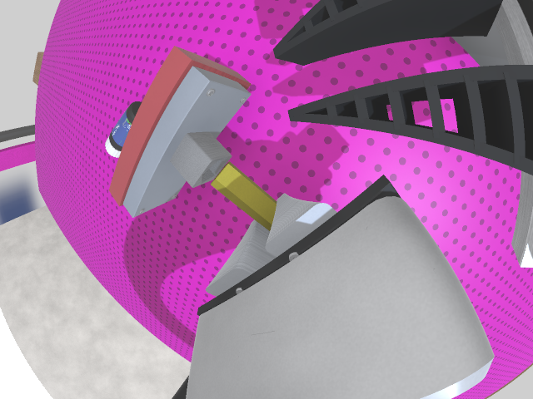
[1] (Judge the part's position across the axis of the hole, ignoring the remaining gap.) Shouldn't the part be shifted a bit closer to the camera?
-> No

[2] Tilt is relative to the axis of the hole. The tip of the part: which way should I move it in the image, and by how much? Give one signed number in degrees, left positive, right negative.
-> -8°

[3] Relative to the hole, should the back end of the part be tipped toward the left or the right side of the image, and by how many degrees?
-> Toward the left side, 8 degrees

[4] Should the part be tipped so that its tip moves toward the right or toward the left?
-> Its tip should move toward the right.

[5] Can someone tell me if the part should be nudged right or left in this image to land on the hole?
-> It should be nudged left.

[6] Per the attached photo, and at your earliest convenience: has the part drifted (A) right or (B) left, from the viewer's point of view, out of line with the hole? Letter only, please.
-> A

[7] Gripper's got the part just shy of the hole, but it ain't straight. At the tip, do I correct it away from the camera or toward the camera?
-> Away

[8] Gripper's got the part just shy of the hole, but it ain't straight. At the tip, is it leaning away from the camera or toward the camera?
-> Toward
